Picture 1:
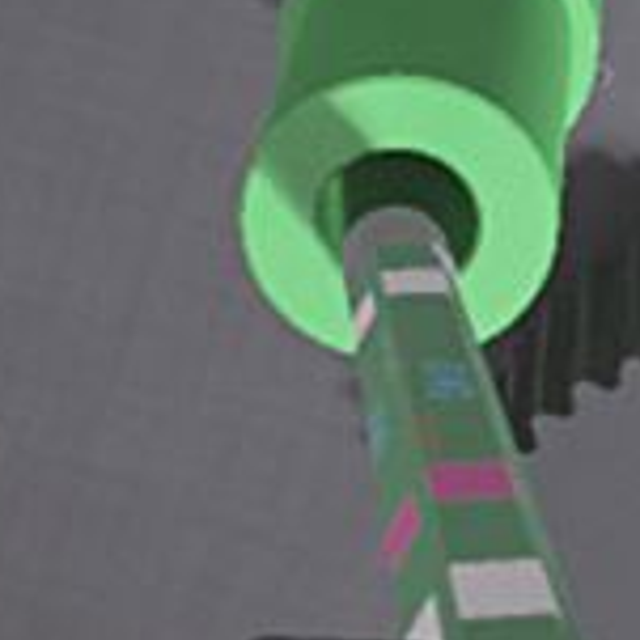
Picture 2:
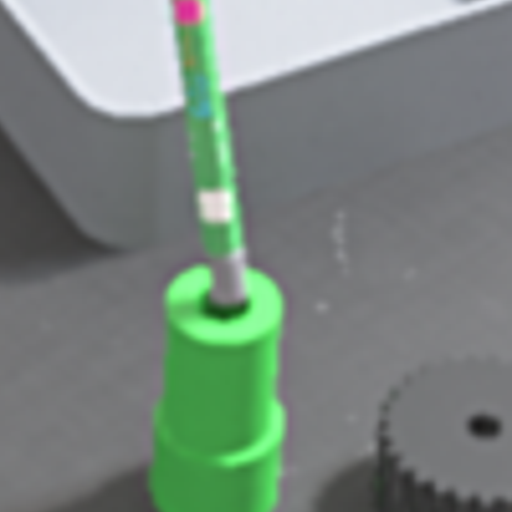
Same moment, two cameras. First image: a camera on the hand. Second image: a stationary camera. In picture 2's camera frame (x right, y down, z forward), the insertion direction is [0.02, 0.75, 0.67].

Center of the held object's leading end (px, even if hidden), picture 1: (393, 255)
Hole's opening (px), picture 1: (398, 223)
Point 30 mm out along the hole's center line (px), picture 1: (349, 440)
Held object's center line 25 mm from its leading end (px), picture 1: (415, 339)
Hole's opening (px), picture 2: (223, 302)
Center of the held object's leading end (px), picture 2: (230, 298)
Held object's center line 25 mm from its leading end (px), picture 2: (215, 190)
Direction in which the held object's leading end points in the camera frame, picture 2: [0.16, 0.89, 0.44]
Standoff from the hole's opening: 2.0 mm
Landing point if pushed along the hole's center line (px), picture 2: (229, 305)
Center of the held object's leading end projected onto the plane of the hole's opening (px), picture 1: (396, 243)
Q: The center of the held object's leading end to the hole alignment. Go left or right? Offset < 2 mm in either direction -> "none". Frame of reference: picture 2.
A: none
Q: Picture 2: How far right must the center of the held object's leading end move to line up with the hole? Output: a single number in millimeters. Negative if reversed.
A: -1.4
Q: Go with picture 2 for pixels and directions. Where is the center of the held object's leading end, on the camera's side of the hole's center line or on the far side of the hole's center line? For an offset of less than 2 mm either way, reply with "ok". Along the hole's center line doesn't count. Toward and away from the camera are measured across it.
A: ok
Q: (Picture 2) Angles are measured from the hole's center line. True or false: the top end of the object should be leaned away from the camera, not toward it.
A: False
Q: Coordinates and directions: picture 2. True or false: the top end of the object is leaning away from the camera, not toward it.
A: True
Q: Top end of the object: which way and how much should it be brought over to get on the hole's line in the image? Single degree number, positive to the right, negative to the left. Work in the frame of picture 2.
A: 9.3°
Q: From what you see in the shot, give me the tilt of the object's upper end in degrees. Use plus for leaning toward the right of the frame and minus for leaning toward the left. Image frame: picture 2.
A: -9.3°
